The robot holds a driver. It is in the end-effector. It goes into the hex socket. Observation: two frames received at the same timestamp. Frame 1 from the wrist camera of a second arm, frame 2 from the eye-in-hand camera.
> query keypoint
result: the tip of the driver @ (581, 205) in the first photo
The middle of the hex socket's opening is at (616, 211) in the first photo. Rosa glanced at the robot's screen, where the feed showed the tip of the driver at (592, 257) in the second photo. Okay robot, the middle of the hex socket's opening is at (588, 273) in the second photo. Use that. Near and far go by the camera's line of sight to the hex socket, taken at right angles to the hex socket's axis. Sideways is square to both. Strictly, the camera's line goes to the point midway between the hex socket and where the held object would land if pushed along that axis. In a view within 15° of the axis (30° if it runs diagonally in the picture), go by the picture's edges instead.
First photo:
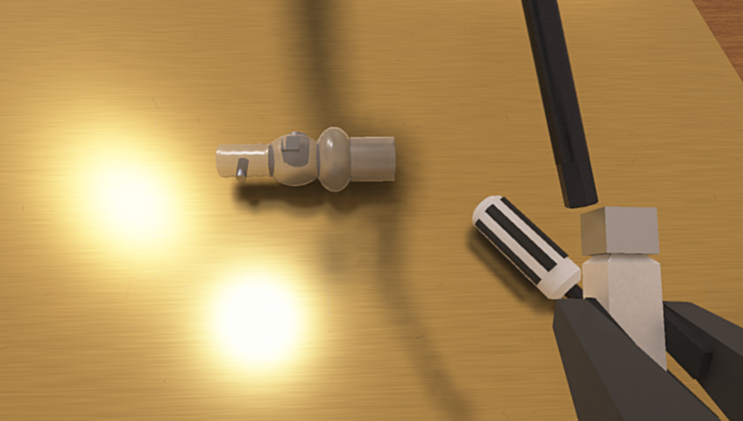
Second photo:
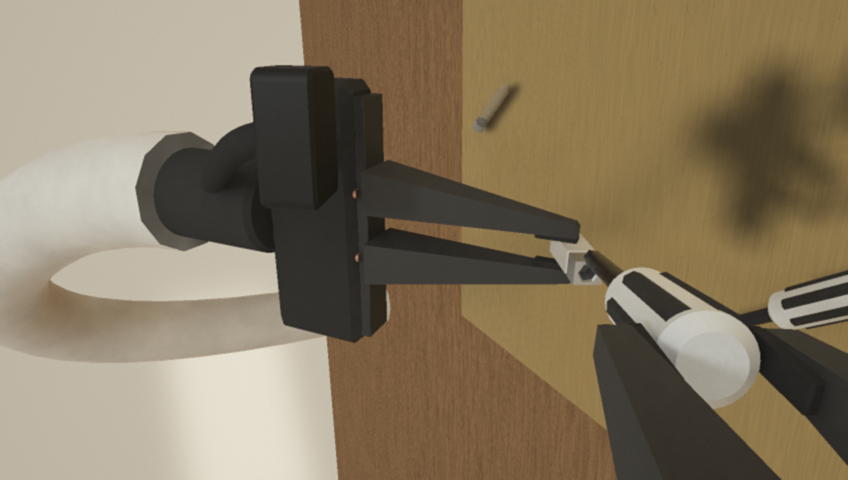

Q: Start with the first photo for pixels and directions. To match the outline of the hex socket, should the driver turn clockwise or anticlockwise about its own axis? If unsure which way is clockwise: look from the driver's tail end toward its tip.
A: Anticlockwise

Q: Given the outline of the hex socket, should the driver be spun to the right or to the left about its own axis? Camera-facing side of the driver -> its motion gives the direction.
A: Right

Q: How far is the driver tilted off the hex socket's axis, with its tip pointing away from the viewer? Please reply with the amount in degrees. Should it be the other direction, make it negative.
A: 16

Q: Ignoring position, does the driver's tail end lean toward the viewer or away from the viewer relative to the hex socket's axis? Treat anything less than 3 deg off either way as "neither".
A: Toward

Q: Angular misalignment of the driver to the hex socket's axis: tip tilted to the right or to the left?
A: Right

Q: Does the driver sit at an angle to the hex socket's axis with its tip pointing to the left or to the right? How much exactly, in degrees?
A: 8 deg right
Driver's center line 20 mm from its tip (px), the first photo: (563, 116)
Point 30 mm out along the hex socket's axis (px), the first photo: (609, 81)
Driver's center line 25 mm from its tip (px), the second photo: (603, 267)
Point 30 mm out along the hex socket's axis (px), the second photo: (615, 307)
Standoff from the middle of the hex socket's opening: 1.0 mm
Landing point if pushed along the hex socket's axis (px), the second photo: (591, 256)
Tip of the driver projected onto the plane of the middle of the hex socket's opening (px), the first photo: (581, 210)

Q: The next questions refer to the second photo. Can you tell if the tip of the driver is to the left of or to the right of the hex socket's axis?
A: Right

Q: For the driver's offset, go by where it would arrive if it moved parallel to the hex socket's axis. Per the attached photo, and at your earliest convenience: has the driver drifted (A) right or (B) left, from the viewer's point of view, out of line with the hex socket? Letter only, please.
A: A
